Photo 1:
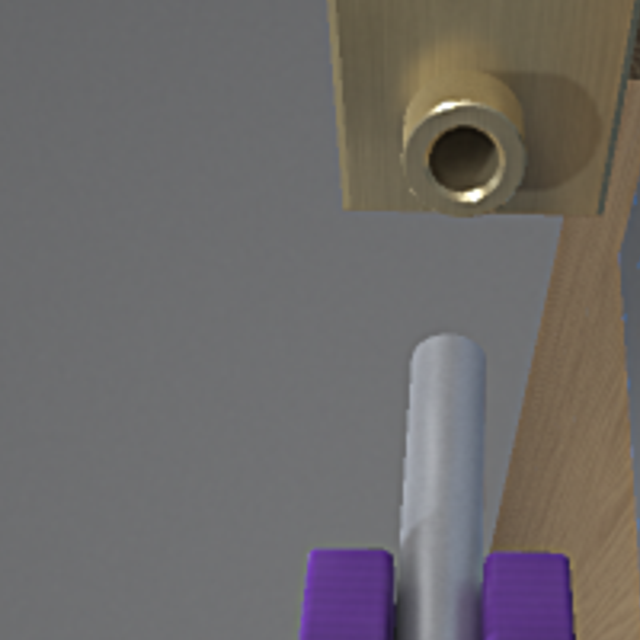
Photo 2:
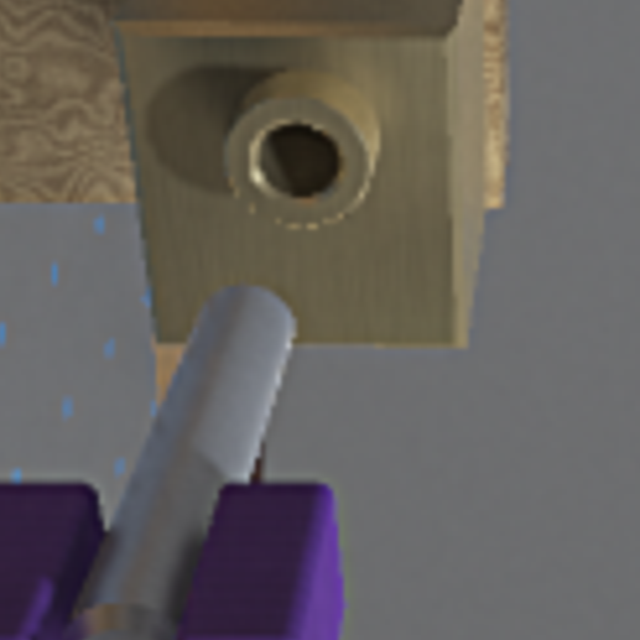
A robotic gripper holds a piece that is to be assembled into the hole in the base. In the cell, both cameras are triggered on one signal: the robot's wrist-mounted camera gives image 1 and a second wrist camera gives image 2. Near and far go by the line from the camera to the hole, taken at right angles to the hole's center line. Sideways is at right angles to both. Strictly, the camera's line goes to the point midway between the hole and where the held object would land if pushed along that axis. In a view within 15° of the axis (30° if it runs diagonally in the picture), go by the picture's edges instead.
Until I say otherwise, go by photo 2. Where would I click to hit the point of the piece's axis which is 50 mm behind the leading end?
(143, 609)
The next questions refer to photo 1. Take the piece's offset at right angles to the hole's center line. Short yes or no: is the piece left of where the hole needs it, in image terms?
Yes
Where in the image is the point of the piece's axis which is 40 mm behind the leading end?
(439, 587)
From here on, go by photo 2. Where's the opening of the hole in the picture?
(297, 163)
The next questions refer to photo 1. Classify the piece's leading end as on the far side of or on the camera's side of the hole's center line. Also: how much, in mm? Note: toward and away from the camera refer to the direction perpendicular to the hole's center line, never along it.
Far side, 1.8 mm
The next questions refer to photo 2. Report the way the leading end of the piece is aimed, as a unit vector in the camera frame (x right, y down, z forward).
[-0.03, -0.40, 0.92]
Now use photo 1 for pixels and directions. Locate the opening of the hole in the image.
(464, 164)
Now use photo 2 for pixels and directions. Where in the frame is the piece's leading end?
(248, 319)
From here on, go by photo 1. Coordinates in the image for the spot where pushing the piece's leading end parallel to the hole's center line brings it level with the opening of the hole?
(451, 174)
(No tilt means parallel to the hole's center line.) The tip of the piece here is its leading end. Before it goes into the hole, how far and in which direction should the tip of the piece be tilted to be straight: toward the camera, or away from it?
3° away from the camera
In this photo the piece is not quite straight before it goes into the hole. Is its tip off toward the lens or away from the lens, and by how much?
Toward the lens, 3°
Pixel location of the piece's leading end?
(449, 354)
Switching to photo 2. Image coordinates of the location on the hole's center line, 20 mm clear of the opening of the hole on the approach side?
(270, 233)
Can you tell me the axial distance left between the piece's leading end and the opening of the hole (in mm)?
43.2 mm
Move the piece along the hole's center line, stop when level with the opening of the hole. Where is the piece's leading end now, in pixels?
(310, 152)
